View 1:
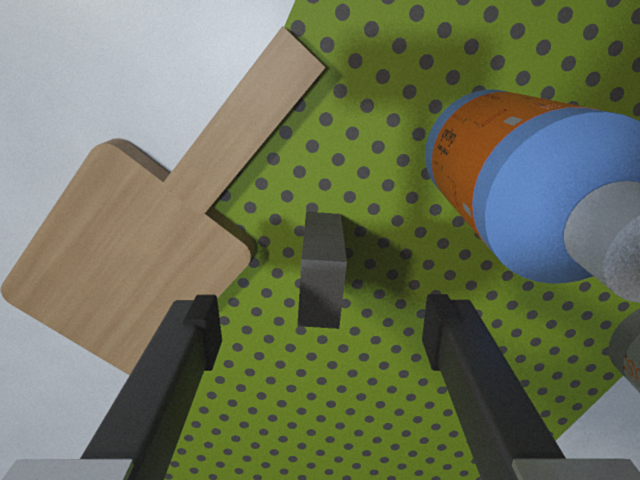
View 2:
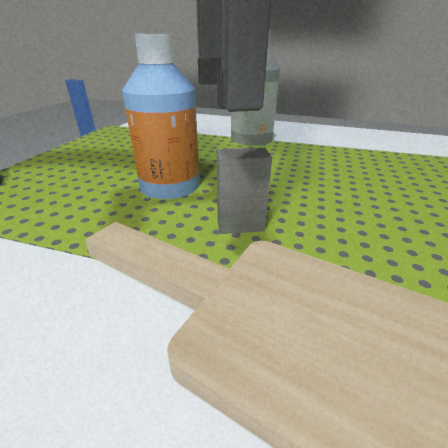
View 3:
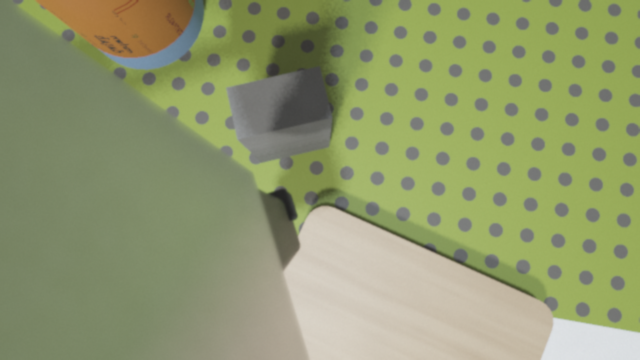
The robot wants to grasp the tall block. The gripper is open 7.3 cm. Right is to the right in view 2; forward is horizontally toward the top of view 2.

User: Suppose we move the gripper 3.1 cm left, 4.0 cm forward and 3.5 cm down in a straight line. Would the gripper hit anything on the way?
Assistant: Yes
